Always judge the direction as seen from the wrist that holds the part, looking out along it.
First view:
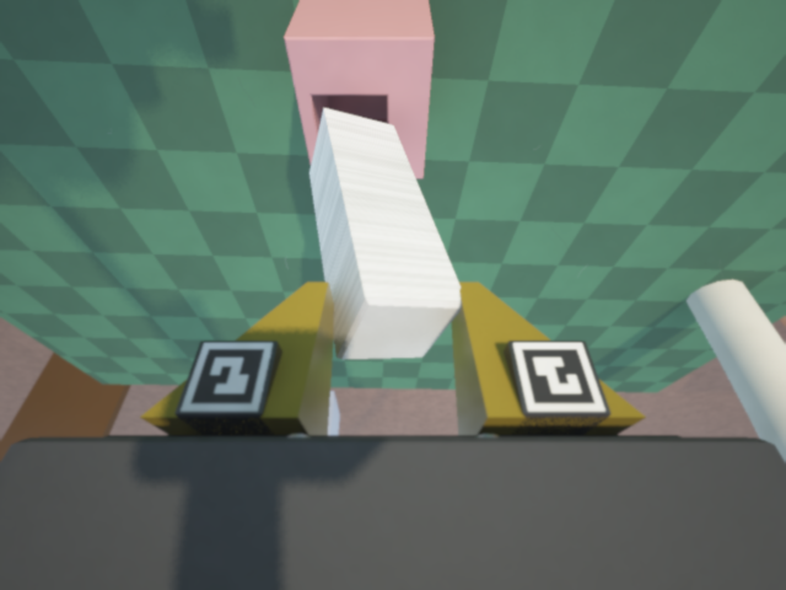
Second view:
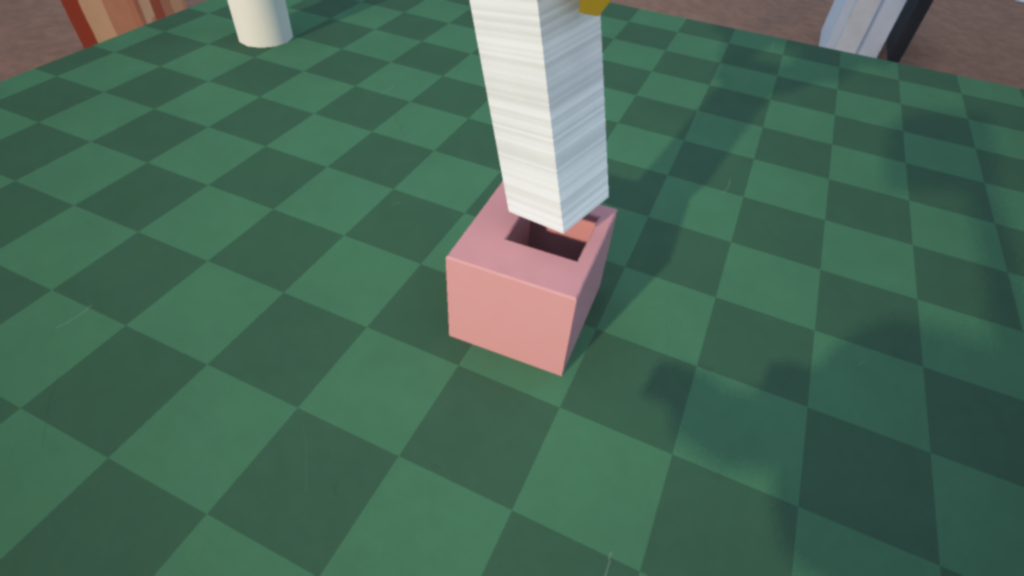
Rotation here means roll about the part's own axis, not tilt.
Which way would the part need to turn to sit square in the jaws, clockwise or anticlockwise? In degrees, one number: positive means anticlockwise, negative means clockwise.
21
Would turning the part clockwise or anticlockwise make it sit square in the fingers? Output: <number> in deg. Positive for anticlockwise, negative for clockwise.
21
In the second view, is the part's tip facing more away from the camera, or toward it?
Away
